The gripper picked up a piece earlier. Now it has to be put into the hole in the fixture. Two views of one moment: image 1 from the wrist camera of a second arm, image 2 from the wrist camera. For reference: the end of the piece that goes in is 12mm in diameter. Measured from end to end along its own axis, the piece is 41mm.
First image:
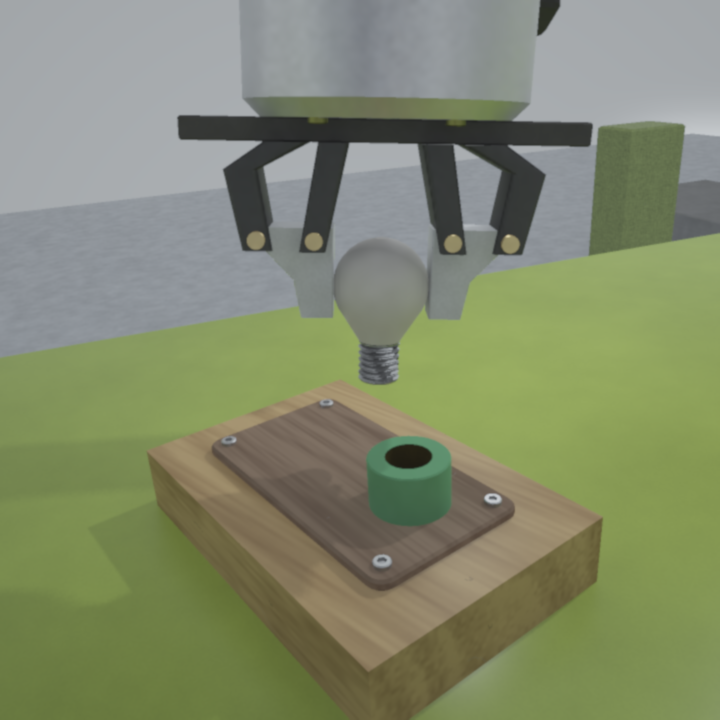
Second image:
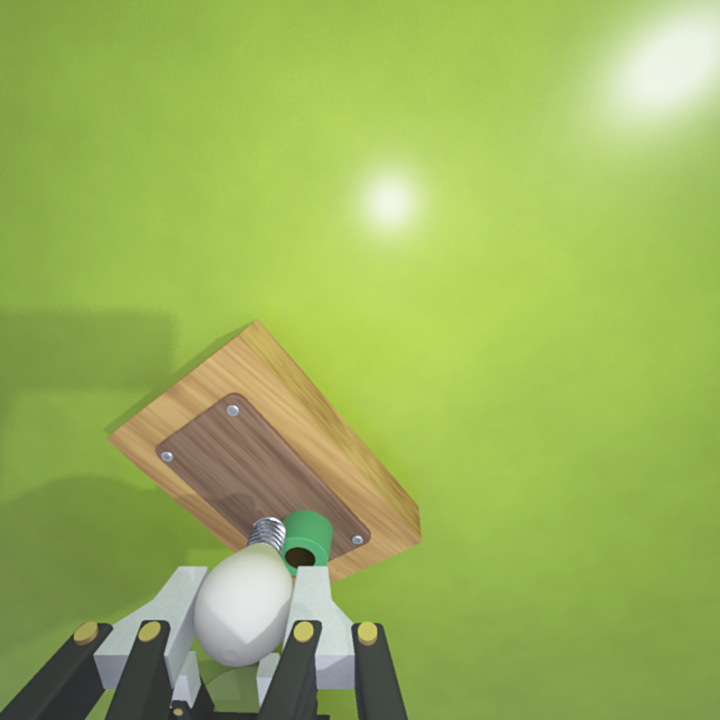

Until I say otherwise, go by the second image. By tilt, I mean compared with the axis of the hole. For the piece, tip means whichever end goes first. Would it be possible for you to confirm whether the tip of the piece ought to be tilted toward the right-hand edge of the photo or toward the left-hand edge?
It ought to be tilted toward the right-hand edge.

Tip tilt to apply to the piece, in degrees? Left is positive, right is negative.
-3°

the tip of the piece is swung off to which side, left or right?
left

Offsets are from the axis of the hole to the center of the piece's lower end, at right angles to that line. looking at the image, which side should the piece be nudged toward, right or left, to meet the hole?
right

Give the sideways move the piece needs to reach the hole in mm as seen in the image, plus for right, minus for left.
+13.9 mm

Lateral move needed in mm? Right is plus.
13.9 mm

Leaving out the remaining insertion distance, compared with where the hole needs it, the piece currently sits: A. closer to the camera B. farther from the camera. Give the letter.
A

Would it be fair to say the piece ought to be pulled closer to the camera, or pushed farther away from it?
pushed

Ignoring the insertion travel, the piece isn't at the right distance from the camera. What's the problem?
It's too close to the camera.

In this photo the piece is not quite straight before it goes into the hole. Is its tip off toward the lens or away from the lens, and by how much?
Away from the lens, 6°
